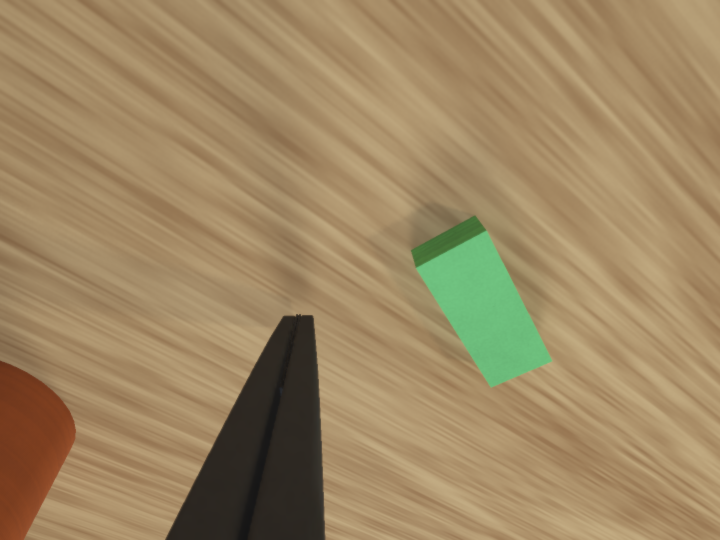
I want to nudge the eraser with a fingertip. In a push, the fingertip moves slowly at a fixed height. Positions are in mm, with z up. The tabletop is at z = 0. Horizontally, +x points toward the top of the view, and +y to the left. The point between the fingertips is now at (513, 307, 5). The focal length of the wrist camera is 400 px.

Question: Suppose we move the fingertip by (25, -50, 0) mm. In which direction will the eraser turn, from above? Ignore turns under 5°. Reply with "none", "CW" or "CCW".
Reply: CW

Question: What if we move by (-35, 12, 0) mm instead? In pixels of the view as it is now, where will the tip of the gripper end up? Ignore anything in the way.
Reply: (272, 411)

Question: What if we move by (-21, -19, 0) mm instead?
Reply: (363, 378)
